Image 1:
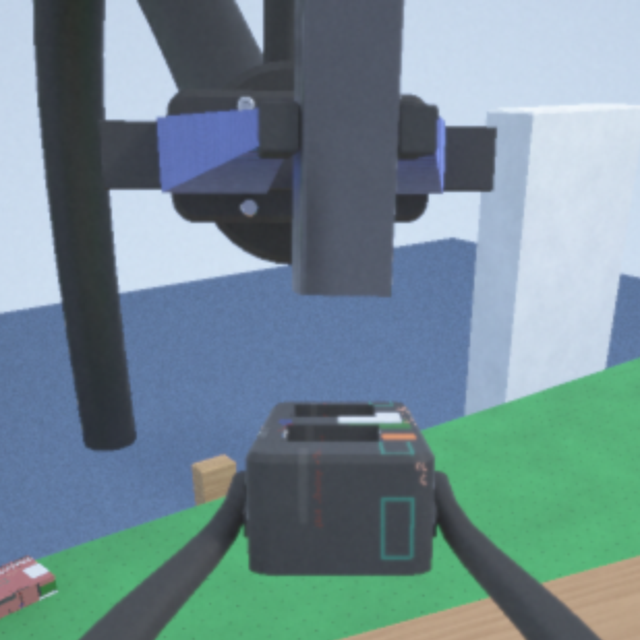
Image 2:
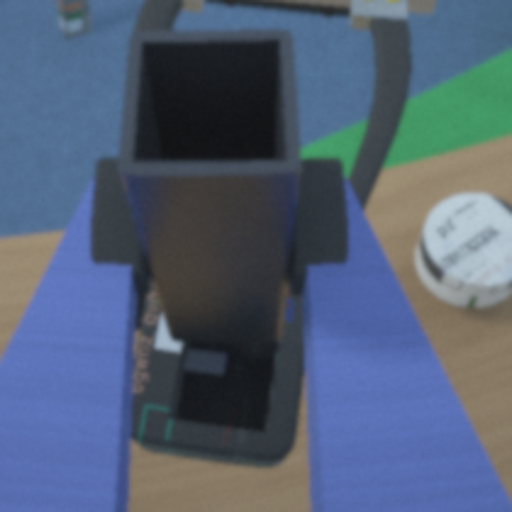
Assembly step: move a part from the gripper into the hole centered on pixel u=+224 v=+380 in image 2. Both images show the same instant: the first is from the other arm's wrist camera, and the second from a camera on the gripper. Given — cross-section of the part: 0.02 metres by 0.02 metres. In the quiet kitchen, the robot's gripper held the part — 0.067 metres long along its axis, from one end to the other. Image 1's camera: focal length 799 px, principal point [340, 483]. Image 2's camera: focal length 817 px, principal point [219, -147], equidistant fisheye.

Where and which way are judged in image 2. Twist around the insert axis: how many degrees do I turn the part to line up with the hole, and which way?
9°, clockwise

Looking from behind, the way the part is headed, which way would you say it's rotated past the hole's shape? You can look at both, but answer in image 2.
Counterclockwise.

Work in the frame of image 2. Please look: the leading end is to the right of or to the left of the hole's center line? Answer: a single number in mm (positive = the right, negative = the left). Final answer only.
0

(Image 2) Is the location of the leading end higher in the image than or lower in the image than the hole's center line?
Higher

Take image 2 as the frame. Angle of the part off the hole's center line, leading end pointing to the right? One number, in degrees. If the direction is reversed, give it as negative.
+1

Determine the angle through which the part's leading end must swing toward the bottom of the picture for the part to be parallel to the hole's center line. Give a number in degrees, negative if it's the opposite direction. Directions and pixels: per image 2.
-3

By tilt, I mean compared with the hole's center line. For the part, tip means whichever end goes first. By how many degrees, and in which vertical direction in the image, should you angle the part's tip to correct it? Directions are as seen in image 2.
3° up
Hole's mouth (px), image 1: [333, 410]
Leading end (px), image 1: [339, 293]
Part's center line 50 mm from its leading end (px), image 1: [346, 46]
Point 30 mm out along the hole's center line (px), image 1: [333, 285]
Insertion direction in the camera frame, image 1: [0.00, 0.97, 0.24]
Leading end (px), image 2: [225, 291]
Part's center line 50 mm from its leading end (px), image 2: [215, 168]
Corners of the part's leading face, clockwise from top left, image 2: [172, 243], [278, 242], [282, 340], [168, 342]
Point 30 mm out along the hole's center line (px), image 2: [223, 352]
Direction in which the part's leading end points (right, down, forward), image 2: [0.03, 0.77, 0.64]
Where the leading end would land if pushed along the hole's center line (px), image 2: [226, 327]
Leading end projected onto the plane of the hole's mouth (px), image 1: [339, 417]

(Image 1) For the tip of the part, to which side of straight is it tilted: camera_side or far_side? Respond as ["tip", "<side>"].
["tip", "far_side"]

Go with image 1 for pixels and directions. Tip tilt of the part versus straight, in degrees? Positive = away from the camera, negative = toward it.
+3°
